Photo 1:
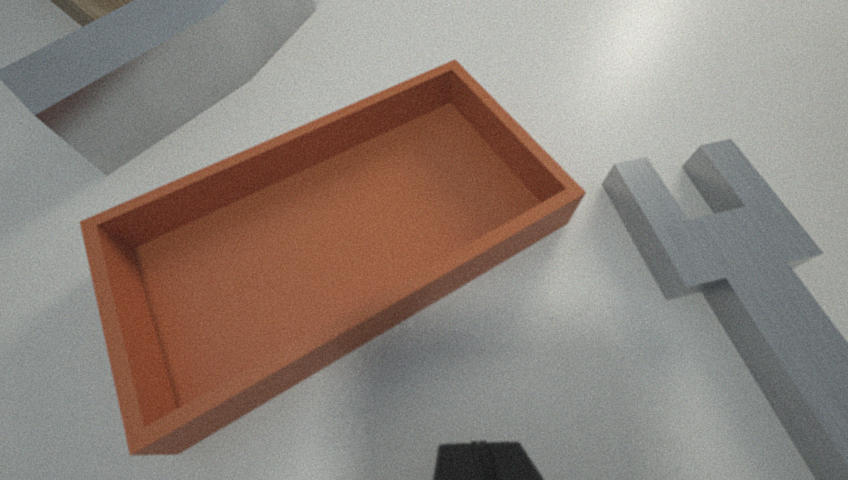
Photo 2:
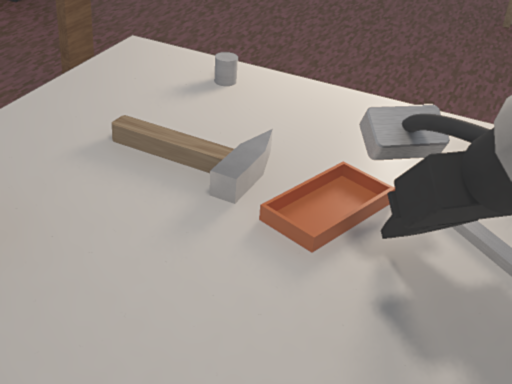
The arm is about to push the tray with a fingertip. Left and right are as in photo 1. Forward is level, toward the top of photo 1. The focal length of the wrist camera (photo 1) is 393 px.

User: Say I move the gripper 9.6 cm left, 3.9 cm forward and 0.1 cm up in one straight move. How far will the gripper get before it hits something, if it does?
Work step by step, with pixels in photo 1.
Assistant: Path of the gripper's tip: [478, 454] to [118, 292]
Height above the table: 1.3 cm to 1.5 cm
After 4.2 cm, a finger hits the tray at [275, 370].
Answer: About 4.2 cm

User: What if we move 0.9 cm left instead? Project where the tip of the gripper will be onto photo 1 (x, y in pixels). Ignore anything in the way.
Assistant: [436, 454]

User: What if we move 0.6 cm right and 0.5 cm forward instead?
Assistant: [504, 427]

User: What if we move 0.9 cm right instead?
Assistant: [518, 454]

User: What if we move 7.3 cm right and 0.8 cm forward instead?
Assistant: [792, 413]

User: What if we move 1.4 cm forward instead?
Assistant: [474, 388]
